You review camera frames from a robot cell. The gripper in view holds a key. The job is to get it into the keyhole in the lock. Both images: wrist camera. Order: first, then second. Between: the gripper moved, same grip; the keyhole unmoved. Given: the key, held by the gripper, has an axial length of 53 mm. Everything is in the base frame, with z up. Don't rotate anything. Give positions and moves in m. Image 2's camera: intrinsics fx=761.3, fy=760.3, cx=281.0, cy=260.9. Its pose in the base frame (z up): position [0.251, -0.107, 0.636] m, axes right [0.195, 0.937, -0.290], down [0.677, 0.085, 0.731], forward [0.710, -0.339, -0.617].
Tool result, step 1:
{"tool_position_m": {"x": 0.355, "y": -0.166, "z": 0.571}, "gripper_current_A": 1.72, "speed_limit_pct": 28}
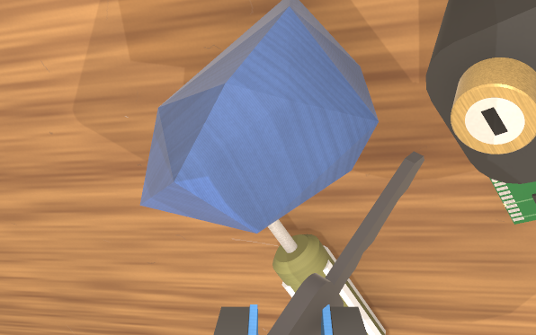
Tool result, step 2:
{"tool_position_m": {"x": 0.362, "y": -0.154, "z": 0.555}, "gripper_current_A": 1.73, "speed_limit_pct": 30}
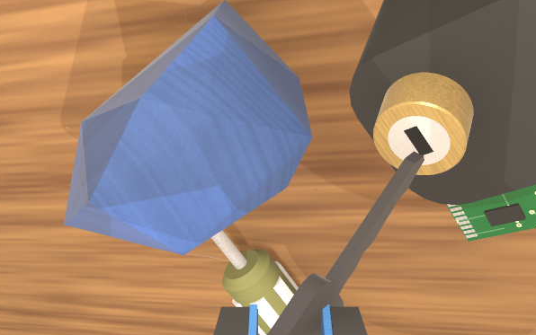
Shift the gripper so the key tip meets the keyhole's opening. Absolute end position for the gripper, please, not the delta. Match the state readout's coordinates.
{"x": 0.360, "y": -0.154, "z": 0.552}
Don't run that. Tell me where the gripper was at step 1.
{"x": 0.355, "y": -0.166, "z": 0.571}
